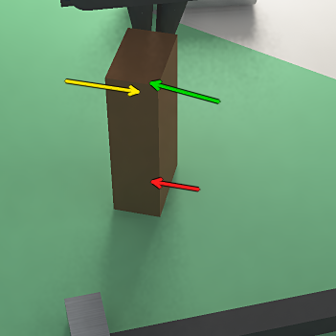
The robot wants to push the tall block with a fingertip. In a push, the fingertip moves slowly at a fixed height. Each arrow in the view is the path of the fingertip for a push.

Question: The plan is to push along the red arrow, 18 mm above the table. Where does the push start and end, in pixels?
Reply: From (198, 189) to (152, 181)

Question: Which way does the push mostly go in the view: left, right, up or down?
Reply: left

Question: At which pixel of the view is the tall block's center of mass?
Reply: (144, 125)

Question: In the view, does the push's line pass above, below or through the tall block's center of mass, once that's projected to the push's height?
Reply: Below it

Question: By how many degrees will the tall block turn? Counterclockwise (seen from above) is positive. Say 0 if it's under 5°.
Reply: -25
